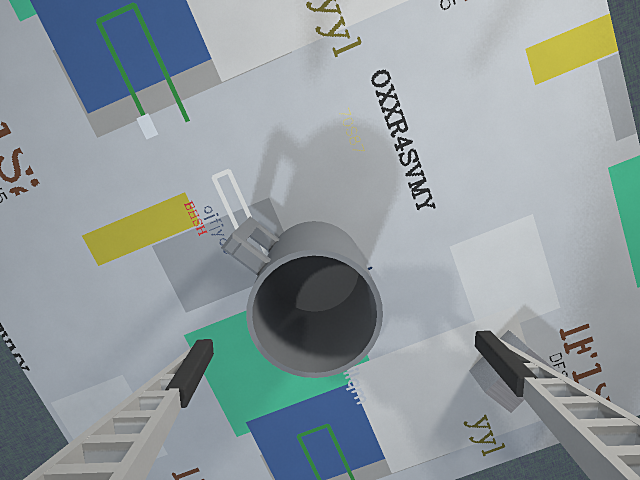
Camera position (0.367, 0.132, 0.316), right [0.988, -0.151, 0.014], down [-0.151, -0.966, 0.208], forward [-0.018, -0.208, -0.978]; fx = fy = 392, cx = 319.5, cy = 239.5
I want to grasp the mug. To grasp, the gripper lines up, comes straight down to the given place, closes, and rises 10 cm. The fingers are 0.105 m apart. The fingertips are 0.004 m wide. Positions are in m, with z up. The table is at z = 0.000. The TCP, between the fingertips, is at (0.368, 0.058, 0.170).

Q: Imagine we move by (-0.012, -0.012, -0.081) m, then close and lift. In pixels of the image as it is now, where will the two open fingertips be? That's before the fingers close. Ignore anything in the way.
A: (231, 303) and (403, 298)

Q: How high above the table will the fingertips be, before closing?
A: 0.089 m

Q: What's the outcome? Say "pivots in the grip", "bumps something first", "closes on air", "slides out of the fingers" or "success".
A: success
